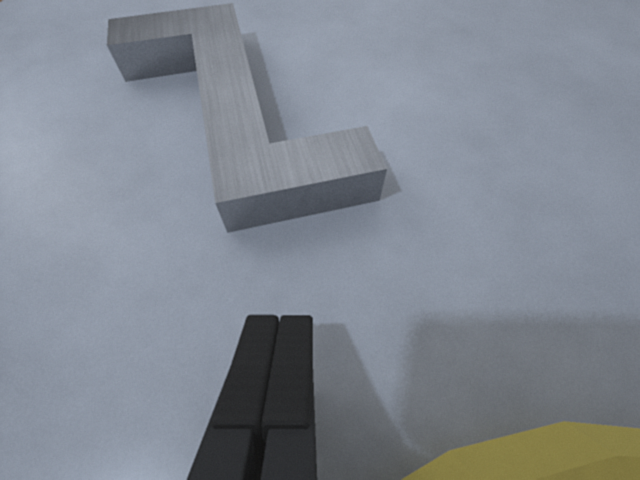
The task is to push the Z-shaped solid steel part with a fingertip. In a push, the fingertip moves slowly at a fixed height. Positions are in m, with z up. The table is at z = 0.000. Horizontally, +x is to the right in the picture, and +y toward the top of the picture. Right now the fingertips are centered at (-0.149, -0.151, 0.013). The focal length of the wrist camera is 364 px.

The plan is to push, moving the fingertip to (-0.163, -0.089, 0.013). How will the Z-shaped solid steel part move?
It slides along with almost no turn.
